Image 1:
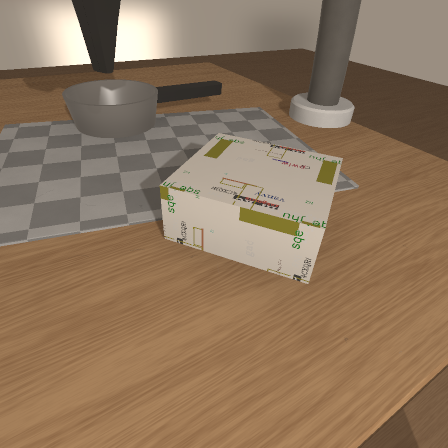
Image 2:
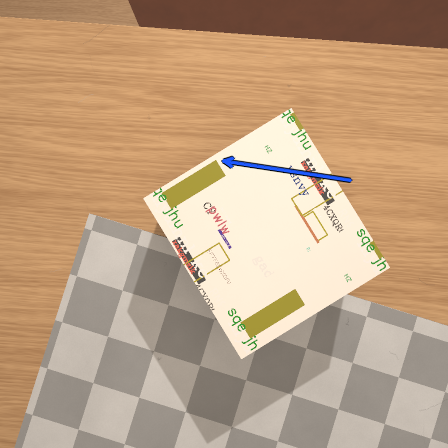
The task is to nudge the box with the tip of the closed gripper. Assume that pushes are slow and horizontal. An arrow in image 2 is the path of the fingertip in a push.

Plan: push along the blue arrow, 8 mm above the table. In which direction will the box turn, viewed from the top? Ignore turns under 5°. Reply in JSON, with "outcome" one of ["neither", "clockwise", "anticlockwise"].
{"outcome": "anticlockwise"}

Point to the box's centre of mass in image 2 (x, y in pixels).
[260, 232]
